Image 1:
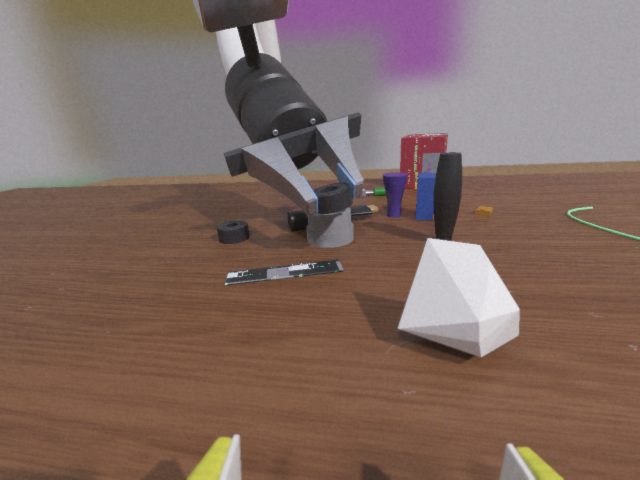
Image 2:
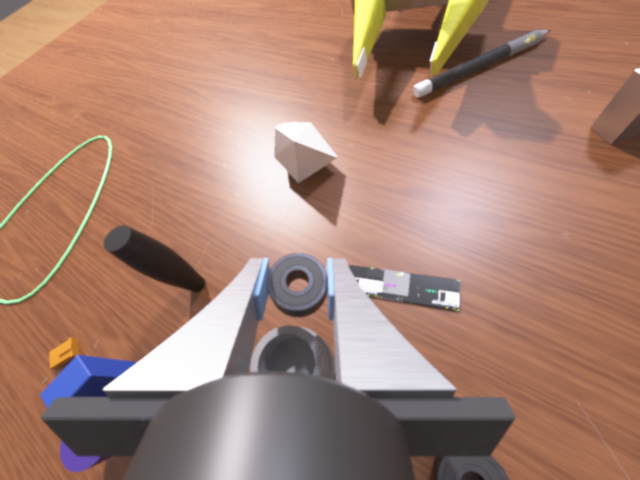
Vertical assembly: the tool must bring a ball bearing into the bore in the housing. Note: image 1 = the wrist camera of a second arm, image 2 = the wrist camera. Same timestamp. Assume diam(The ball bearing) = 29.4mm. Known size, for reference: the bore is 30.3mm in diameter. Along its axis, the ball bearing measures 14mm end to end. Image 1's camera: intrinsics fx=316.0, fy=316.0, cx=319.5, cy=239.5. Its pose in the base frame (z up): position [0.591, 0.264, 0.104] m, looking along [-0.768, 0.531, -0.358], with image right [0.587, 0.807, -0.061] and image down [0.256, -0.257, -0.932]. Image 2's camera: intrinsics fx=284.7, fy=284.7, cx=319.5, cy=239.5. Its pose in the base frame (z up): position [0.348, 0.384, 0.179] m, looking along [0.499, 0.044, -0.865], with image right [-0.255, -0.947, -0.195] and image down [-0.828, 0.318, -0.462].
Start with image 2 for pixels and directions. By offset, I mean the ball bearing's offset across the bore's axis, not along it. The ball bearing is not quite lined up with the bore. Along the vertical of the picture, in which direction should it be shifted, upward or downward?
Downward
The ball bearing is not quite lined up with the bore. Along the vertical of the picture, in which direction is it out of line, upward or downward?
Upward
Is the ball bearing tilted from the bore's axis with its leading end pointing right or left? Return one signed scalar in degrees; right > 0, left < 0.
-11.3
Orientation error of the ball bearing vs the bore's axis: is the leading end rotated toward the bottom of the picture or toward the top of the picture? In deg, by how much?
Up, 0.4 deg
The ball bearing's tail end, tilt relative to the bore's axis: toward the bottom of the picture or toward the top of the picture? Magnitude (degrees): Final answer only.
Down, 0.4 deg
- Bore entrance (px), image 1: (328, 209)
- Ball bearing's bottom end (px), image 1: (334, 206)
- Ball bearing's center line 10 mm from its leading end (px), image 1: (331, 194)
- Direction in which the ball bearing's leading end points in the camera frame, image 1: [0.24, 0.88, 0.41]
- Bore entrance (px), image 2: (285, 364)
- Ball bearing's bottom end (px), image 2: (299, 289)
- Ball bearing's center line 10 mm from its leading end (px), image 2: (297, 282)
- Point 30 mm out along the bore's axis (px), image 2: (264, 357)
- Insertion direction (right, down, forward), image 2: [0.20, 0.46, 0.87]
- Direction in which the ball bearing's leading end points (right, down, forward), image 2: [0.00, 0.46, 0.89]
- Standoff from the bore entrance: 13 mm
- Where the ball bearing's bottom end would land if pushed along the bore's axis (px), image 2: (304, 296)
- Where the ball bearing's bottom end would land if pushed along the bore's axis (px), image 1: (335, 221)
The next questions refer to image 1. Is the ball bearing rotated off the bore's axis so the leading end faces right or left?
Right
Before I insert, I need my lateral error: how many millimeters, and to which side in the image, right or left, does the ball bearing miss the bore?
5 mm, right
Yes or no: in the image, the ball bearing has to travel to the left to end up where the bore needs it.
Yes
